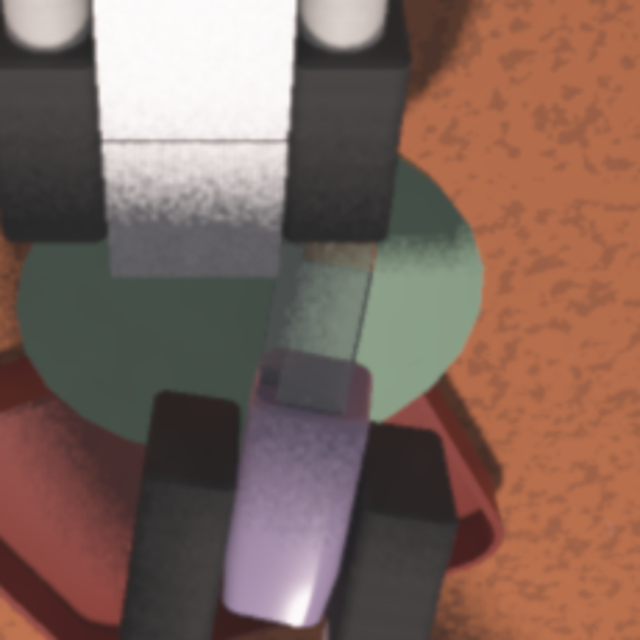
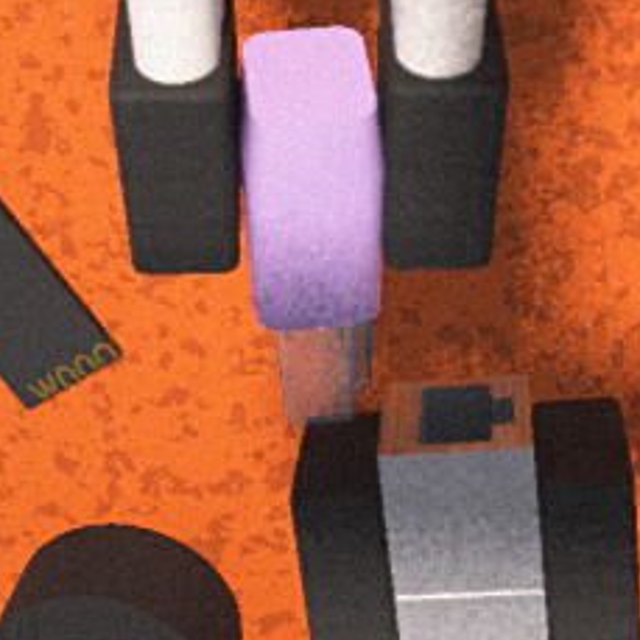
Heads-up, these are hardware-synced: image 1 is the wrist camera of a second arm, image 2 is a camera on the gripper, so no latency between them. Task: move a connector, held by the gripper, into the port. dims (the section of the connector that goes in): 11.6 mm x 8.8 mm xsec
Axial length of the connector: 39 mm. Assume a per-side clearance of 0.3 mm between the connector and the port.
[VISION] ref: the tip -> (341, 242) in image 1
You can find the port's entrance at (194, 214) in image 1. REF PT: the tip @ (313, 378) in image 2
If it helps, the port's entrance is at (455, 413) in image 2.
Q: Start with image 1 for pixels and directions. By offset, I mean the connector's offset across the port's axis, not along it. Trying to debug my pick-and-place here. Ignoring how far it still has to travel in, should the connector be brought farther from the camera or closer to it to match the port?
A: Closer

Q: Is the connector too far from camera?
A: Yes

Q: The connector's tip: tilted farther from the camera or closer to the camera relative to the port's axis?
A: Farther

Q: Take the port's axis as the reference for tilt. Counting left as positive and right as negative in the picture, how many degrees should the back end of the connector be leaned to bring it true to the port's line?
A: -6°

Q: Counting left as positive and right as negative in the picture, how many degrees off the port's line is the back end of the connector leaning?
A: 6°

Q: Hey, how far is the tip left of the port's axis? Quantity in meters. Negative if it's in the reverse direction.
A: -0.0137

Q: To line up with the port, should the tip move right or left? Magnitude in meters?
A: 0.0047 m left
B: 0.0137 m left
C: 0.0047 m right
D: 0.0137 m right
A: B

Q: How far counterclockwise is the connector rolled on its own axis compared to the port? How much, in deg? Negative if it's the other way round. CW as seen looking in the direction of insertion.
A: 10

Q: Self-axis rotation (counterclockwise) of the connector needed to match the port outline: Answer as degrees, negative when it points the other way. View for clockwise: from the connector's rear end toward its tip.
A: -10

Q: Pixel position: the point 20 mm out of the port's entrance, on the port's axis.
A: (194, 353)

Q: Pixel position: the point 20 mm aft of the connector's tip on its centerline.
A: (305, 426)

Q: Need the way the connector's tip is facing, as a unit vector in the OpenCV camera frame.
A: [0.14, -0.91, -0.39]

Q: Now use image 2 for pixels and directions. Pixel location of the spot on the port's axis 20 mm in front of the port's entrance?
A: (437, 227)

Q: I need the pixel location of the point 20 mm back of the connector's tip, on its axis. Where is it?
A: (311, 238)

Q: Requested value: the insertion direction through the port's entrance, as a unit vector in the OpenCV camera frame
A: [0.13, 0.92, 0.38]

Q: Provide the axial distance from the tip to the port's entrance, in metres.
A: 0.0045

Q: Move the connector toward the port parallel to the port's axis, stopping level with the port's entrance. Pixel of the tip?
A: (319, 418)

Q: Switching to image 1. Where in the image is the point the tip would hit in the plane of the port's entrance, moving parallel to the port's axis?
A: (344, 208)

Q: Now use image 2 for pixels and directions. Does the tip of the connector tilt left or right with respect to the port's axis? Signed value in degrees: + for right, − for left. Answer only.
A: -5

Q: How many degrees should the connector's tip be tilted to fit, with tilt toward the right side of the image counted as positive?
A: 5°

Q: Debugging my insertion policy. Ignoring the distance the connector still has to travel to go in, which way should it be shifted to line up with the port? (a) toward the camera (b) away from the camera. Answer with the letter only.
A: a

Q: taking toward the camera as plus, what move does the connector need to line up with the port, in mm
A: +2.2 mm

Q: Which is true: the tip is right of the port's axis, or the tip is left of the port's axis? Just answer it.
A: Left

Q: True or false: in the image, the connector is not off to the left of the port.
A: False
